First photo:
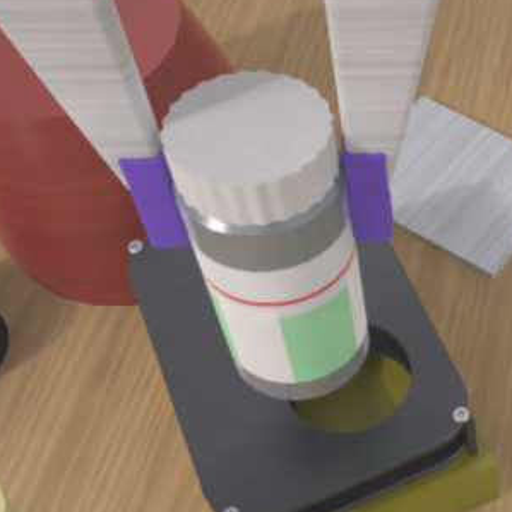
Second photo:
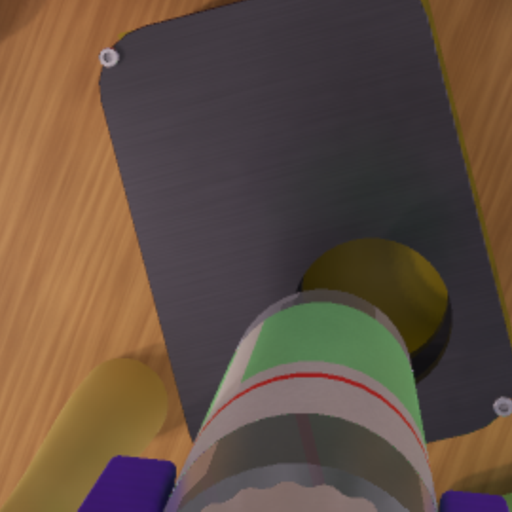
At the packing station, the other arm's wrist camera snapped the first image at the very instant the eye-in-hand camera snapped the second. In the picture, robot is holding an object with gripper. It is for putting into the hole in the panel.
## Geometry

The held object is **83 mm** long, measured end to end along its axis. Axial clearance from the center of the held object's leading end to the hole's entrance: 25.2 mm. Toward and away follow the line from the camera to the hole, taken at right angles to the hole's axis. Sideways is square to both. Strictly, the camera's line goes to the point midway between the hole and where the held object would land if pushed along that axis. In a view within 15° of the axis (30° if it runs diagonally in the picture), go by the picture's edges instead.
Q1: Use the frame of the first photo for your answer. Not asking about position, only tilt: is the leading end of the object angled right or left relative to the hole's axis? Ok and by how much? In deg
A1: 4 degrees left
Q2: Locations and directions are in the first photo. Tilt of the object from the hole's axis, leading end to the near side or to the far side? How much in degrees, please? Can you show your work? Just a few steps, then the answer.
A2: If it were straight, the object would be seen about 33° from end-on
It's seen about 36° from end-on
Its tail end leans 36 - 33 = 3° to the far side, so its leading end points to the near side
Answer: 3 degrees to the near side
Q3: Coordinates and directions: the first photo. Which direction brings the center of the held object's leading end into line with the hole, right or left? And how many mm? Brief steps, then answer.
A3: Leading end at (302, 347), hole at (348, 376)
Gap along the axis ≈ 25.2 mm
Pushed straight in, it lands at (319, 388)
Its miss has a component of 31.7 px left
Scale that way ≈ 3.25 px/mm
Offset = 31.7 / 3.25 = 9.8 mm
Answer: 9.8 mm right
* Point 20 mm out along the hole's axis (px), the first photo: (337, 343)
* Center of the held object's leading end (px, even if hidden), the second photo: (322, 377)
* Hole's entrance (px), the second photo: (371, 317)
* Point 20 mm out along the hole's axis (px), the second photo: (367, 354)
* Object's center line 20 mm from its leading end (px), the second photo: (316, 422)
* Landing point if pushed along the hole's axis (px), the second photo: (334, 327)
